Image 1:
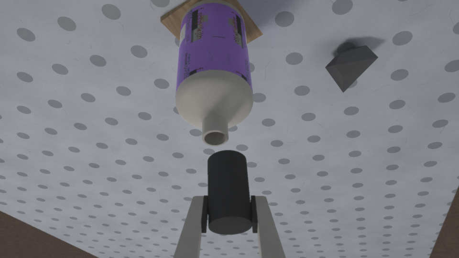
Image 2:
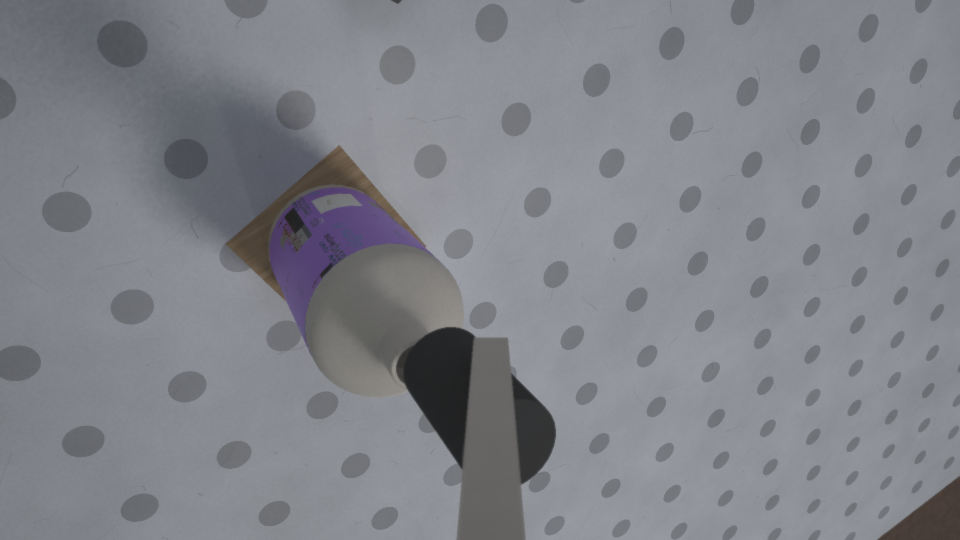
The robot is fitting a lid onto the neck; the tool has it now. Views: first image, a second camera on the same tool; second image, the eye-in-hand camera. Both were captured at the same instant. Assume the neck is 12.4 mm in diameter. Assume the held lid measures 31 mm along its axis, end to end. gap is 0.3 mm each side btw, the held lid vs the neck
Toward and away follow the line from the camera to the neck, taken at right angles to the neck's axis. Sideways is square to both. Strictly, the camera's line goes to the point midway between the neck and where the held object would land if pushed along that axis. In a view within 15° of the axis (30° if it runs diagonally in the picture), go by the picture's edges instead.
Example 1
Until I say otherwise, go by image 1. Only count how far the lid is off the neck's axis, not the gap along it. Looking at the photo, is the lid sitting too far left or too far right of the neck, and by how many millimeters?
Too far right, 5.0 mm

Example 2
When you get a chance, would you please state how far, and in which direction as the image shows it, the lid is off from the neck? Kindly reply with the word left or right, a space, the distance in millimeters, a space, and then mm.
right 5.0 mm

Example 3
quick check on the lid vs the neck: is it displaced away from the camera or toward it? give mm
away from the camera, 1.9 mm
